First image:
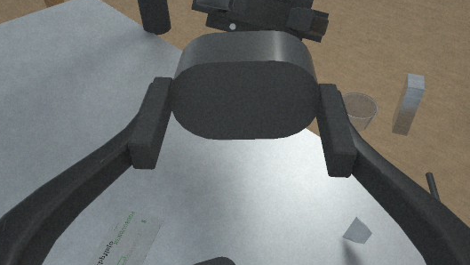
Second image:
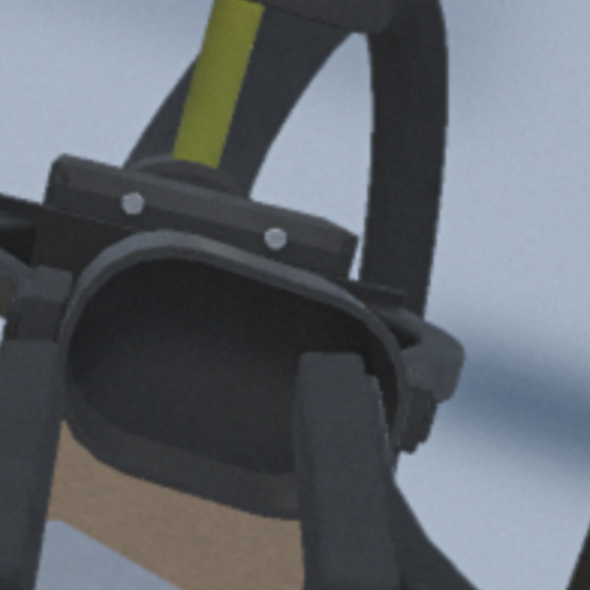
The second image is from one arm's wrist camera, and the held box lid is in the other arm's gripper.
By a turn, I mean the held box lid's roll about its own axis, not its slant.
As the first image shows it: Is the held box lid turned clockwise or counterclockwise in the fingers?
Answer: Counterclockwise

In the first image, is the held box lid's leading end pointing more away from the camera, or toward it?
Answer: Away
